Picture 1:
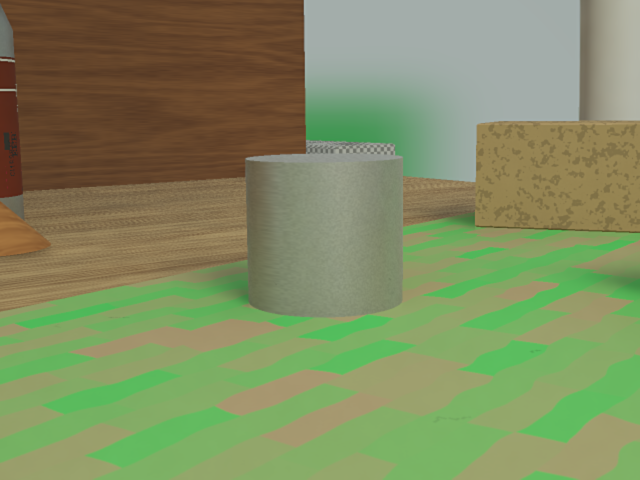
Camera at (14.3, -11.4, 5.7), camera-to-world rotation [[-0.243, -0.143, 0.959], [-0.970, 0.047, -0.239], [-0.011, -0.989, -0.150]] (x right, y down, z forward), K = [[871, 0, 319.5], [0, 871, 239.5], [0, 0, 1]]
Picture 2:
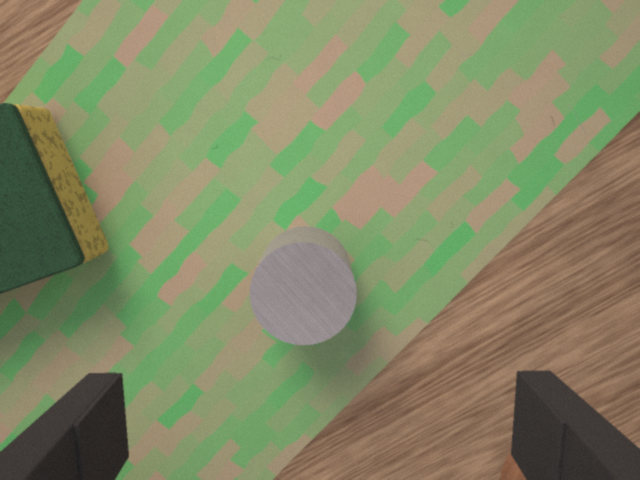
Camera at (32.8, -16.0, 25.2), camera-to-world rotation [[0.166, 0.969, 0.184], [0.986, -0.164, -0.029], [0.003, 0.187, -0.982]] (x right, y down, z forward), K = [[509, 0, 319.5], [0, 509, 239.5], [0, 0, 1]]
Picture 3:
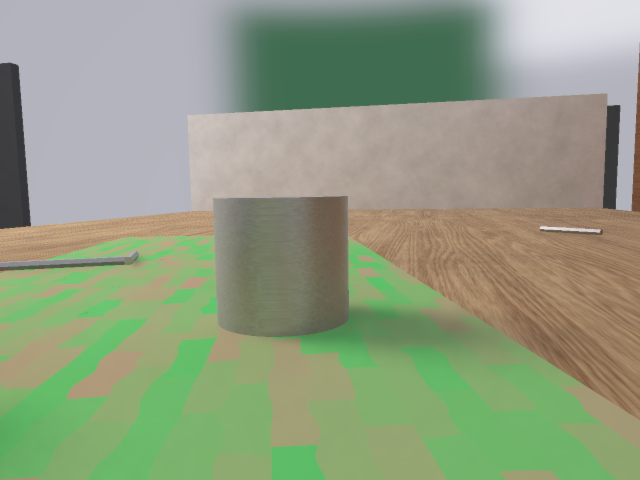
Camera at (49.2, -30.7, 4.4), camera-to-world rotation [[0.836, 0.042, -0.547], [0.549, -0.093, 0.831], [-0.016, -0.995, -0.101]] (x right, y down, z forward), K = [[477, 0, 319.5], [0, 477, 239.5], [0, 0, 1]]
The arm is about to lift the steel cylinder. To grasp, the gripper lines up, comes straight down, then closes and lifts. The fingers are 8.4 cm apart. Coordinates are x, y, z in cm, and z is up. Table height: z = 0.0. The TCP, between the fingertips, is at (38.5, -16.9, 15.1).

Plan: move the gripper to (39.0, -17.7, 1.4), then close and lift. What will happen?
It's held firmly, and lifts cleanly.

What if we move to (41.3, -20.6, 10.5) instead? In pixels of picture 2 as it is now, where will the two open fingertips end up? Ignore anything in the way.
(87, 436) and (352, 434)

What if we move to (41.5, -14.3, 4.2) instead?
(293, 336) and (485, 335)

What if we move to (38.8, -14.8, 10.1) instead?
(253, 328) and (521, 327)

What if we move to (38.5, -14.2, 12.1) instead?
(263, 342) and (571, 341)

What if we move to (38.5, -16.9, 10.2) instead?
(184, 331) and (454, 330)
